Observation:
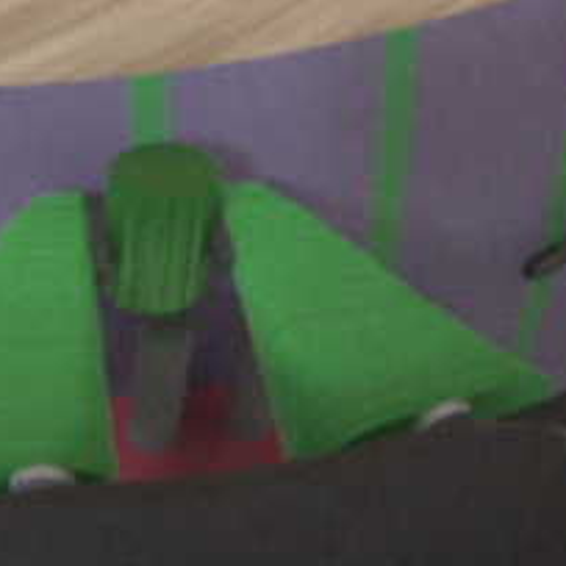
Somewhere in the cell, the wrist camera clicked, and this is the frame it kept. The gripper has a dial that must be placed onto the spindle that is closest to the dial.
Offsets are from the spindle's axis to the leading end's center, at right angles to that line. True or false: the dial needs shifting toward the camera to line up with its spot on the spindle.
False
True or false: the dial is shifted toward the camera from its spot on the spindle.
True
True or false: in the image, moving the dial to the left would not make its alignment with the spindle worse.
False
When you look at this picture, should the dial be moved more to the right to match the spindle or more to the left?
right
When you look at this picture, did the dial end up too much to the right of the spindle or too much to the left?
left
